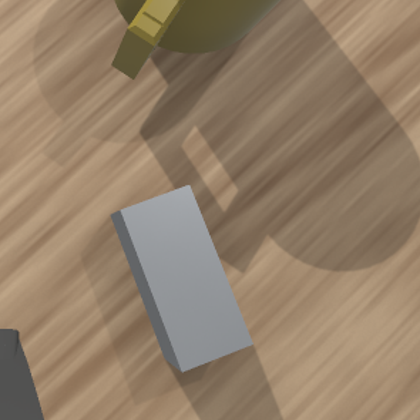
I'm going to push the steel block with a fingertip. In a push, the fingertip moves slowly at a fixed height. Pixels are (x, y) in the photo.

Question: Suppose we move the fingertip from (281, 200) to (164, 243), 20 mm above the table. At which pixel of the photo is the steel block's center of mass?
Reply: (176, 274)

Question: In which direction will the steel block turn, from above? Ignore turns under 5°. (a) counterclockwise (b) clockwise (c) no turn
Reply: a
